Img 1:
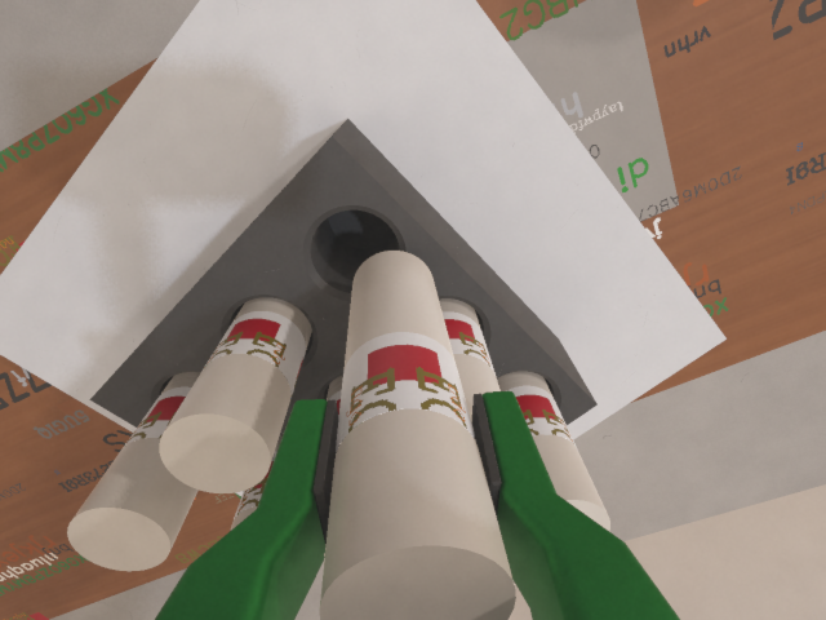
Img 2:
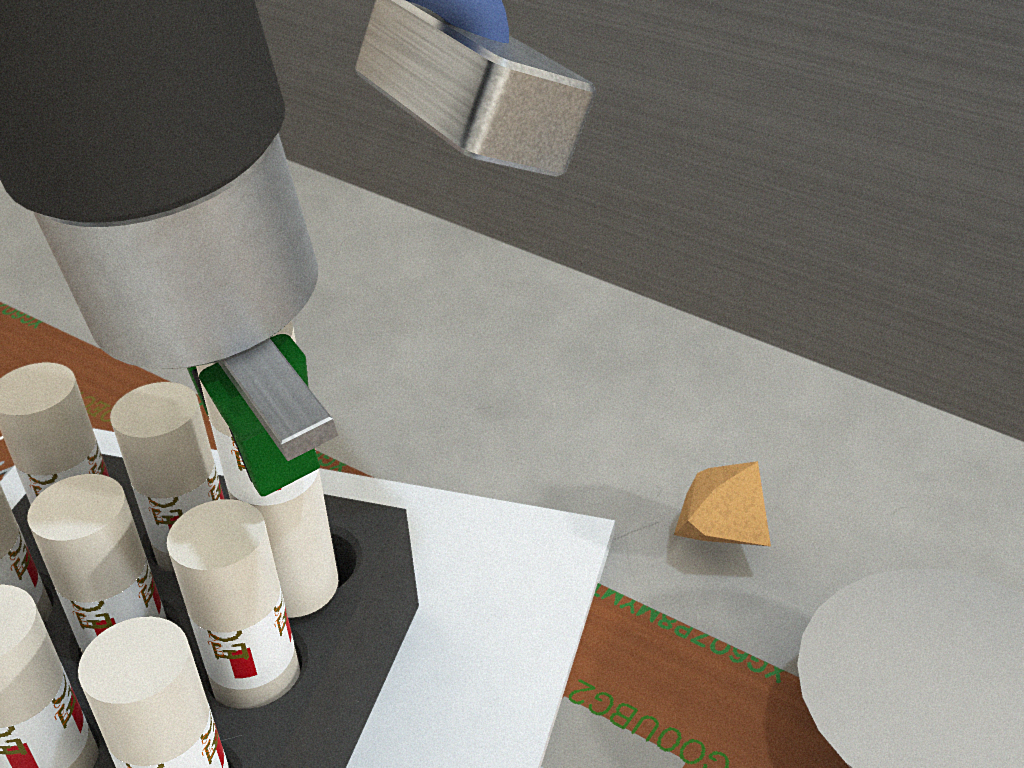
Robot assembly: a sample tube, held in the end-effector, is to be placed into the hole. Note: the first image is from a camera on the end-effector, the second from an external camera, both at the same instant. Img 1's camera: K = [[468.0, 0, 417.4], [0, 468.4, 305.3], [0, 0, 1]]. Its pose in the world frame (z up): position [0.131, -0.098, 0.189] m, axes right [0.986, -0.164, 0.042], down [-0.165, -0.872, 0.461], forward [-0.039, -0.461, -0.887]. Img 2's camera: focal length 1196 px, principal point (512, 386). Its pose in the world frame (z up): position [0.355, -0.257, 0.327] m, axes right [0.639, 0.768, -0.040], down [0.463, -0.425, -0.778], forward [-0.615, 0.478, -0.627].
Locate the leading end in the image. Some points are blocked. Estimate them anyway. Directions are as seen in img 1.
(393, 287)
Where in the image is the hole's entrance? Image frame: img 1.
(355, 256)
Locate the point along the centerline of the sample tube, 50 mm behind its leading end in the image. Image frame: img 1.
(401, 385)
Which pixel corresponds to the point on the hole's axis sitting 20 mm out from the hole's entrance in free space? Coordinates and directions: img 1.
(349, 282)
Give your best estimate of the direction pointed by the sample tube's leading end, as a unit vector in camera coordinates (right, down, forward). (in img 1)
[-0.08, -0.46, 0.88]
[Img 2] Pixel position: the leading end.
(296, 586)
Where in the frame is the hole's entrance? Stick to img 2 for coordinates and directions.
(311, 559)
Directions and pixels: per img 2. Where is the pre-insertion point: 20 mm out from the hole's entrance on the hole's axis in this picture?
(301, 514)
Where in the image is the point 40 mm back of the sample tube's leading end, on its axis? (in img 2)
(276, 493)
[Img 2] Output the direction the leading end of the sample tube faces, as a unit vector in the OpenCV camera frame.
[0.02, 0.76, 0.65]
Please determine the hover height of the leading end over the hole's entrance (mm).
4.2 mm
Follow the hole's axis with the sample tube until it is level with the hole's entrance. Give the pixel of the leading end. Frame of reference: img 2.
(298, 595)
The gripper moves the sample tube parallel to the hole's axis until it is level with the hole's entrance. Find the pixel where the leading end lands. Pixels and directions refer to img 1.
(393, 281)
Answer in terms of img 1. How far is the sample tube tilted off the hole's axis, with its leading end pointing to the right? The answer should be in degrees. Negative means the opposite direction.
-2.2
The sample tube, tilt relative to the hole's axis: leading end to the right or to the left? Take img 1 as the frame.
left
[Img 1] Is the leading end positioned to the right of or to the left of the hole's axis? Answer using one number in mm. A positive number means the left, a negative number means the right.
-12.9
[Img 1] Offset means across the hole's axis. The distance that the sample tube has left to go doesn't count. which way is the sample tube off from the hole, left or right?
right
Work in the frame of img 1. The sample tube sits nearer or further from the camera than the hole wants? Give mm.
Further, 7.3 mm.
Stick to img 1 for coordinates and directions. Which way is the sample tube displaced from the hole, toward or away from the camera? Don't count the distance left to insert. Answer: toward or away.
away
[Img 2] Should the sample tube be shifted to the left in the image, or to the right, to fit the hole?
It should be shifted to the right.
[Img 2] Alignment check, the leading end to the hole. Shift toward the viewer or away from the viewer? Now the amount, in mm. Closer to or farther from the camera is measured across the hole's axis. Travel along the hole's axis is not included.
away, 13.5 mm
